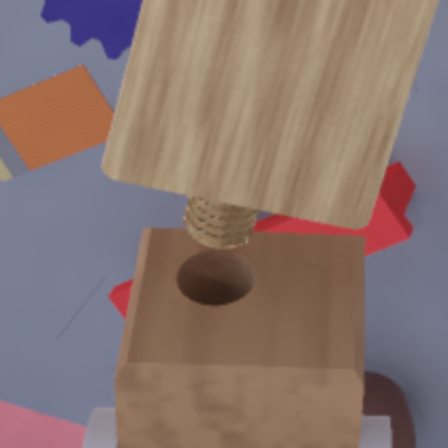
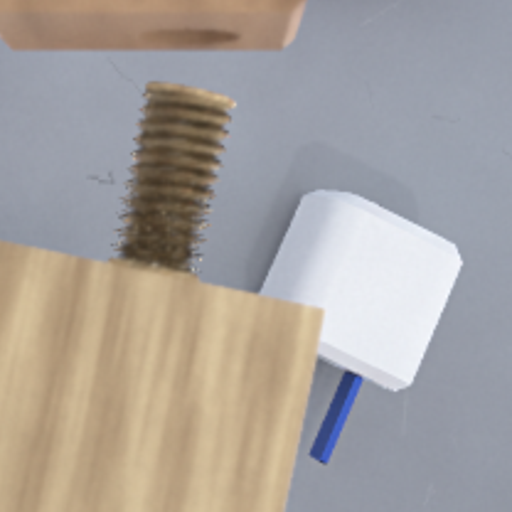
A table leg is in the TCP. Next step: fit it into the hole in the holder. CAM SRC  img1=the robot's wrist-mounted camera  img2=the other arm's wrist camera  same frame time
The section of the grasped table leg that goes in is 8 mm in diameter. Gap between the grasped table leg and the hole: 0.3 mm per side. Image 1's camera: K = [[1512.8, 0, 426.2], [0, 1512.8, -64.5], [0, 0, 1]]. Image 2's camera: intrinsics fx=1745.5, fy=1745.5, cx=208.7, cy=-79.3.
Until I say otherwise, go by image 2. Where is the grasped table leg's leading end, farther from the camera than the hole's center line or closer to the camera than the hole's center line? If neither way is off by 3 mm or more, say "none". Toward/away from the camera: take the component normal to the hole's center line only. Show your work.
Image 2: leading end at (190, 91), hole at (188, 36)
Image 1: leading end at (218, 225), hole at (216, 277)
Let g be the gap along the axis, d the offset away from image 2's camera, and s the offset to the right in image 2
s ≈ 0.2 mm
In image 2 it looks 4.6 mm out along the axis: 0.99 g + 0.15 d = 4.6
In image 1 it looks 5.6 mm out along the axis: 0.72 g + 0.69 d + 0.07 s = 5.6
Solving: g = 4.1 mm, d = 3.9 mm
Final answer: Farther

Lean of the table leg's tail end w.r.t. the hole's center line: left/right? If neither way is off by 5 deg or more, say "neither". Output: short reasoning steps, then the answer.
Leading end at (190, 91)
30 mm back along its center line: (114, 456)
If it were straight, that would be at (189, 464)
The difference has a component of 75.3 px left
At about 12.46 px/mm, that's 75.3 / 12.46 = 6.0 mm
Its tail end leans asin(6.0 / 30) = 12° that way, so its leading end points right
Final answer: Left
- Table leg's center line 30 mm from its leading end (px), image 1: (279, 8)
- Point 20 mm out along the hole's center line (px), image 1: (216, 134)
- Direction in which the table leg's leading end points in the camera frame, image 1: [-0.27, 0.83, 0.49]
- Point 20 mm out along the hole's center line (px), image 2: (187, 285)
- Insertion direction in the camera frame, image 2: [0.00, -0.98, 0.21]
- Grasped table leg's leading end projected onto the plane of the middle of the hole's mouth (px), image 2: (190, 43)
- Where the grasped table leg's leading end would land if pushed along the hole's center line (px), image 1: (217, 252)
